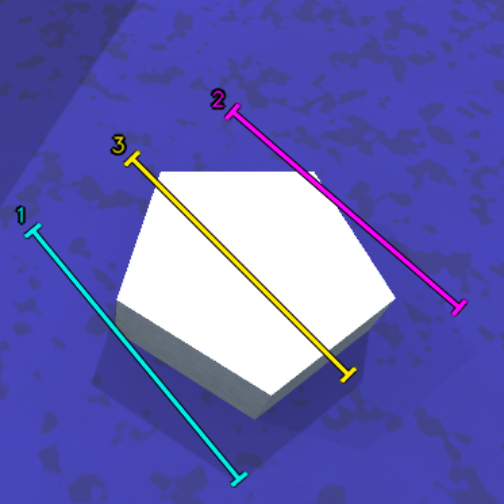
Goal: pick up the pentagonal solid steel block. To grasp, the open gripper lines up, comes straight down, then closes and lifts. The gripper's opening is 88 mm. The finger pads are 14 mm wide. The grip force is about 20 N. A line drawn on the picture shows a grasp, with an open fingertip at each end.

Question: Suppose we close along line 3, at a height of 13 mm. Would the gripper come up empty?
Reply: No
